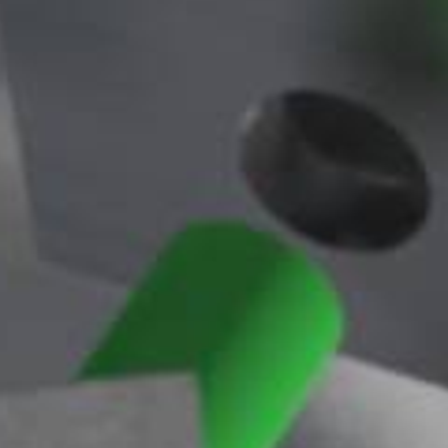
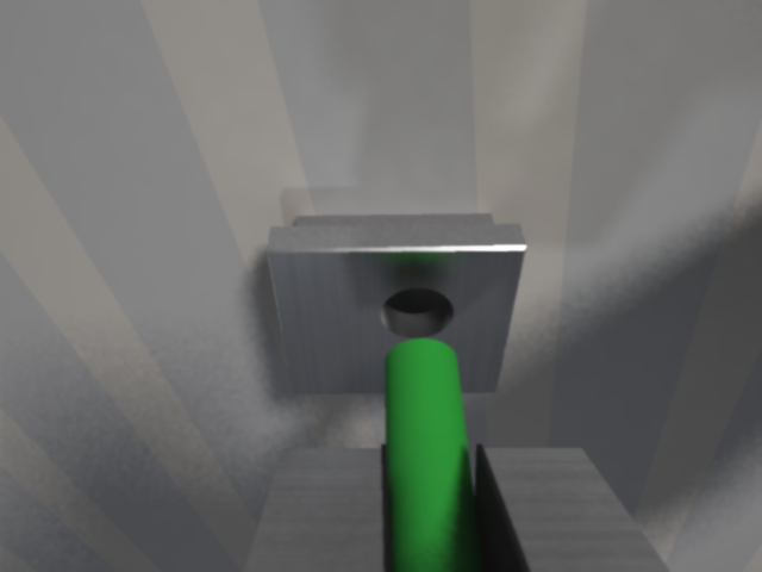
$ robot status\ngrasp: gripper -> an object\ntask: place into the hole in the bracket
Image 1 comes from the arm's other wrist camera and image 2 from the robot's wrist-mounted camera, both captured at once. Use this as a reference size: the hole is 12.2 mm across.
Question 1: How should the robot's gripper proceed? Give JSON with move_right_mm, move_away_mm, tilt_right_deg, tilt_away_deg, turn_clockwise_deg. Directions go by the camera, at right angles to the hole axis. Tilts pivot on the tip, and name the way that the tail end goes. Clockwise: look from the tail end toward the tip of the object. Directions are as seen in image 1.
{"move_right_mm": 0.1, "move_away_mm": -0.1, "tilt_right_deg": 0, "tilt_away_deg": 0, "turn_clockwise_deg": 0}
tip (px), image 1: x=250, y=296
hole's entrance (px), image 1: x=331, y=174
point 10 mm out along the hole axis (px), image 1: x=254, y=293
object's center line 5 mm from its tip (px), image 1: x=209, y=358
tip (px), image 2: x=420, y=362
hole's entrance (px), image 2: x=417, y=314
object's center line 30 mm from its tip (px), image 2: x=434, y=559
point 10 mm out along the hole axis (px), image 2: x=420, y=360
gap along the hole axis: 10.2 mm
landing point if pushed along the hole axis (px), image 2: x=417, y=314
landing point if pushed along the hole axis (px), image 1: x=329, y=174
